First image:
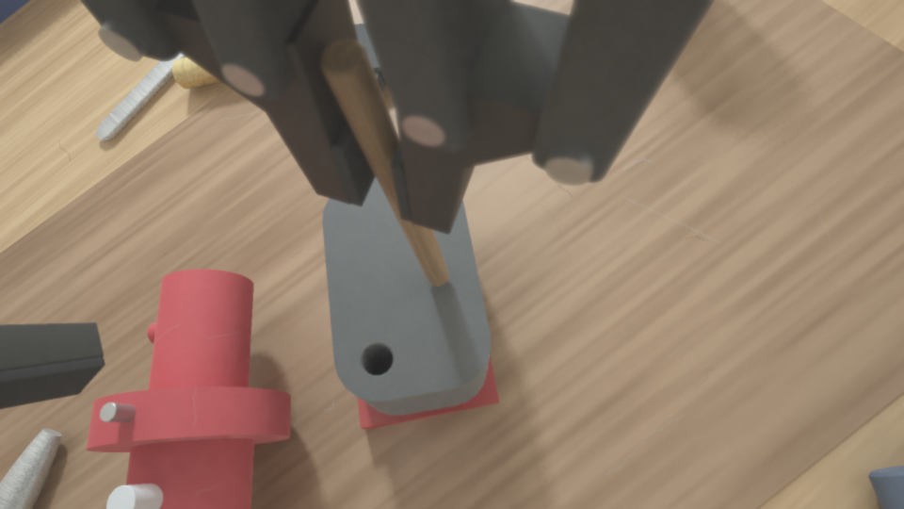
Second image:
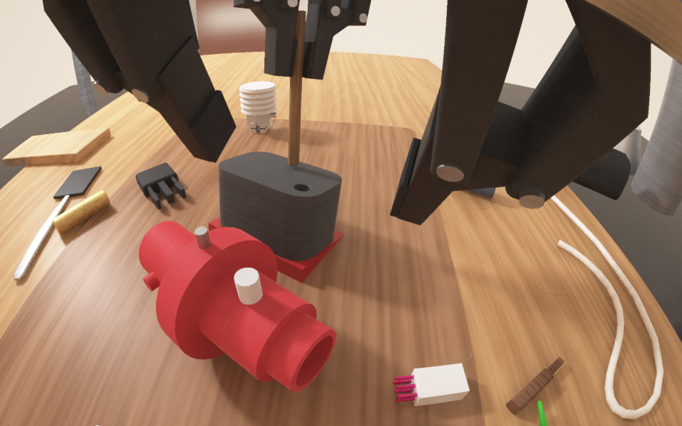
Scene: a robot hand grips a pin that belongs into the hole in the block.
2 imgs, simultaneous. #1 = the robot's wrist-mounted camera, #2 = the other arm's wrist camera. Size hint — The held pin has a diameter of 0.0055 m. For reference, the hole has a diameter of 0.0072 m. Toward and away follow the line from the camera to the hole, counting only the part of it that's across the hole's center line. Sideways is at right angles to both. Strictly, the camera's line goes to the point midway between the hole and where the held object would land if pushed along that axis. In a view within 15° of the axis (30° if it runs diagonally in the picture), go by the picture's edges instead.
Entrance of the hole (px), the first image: (377, 359)
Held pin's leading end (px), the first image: (438, 276)
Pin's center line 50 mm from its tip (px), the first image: (388, 162)
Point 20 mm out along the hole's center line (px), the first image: (360, 339)
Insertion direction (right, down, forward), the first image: [0.03, 0.38, 0.92]
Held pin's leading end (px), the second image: (293, 164)
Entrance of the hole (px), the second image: (302, 187)
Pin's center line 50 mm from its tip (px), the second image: (296, 60)
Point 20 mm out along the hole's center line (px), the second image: (307, 142)
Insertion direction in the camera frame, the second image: [-0.14, 0.88, 0.45]
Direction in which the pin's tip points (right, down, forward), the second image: [-0.08, 0.85, 0.52]
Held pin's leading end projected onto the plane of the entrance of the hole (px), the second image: (293, 167)
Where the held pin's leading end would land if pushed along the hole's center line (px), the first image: (438, 278)
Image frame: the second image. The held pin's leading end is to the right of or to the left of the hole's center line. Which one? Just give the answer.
Left
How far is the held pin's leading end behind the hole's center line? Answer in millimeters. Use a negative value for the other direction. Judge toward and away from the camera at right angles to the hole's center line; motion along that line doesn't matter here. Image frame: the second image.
23.4
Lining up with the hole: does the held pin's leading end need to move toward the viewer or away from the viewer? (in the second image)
Toward
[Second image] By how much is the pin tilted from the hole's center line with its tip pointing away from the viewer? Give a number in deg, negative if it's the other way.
4
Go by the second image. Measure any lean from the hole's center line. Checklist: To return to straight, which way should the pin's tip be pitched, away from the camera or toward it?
The tip should be pitched 4° toward the camera.
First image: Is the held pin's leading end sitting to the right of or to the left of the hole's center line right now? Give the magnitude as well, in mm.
Right, 20.3 mm
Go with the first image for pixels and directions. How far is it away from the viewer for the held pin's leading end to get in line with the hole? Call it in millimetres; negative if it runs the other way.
-12.7
